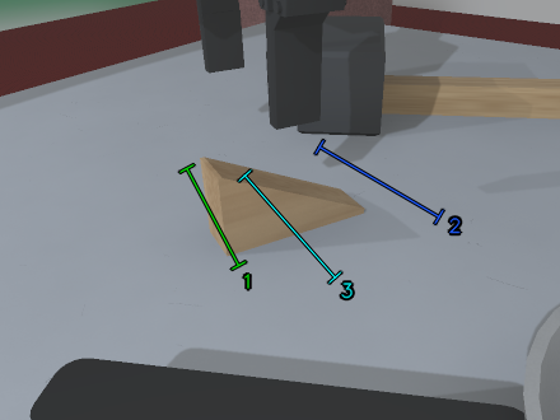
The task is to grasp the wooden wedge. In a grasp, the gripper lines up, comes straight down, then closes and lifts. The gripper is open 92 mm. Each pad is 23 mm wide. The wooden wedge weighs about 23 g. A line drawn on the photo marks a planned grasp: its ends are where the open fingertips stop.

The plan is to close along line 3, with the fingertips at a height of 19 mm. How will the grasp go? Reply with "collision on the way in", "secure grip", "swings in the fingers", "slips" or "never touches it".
secure grip
